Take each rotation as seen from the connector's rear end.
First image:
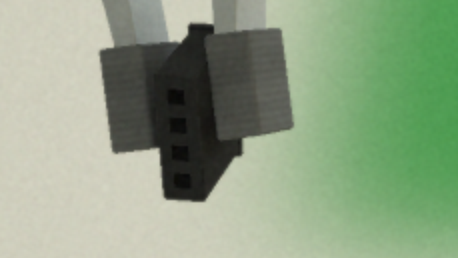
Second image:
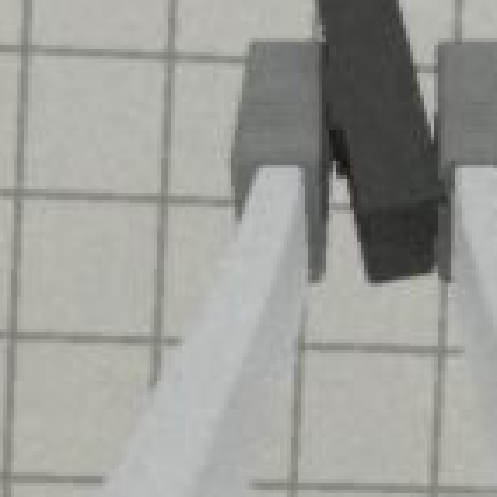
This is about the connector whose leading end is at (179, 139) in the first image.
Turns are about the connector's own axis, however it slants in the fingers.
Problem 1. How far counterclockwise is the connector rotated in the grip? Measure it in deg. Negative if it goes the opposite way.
+12
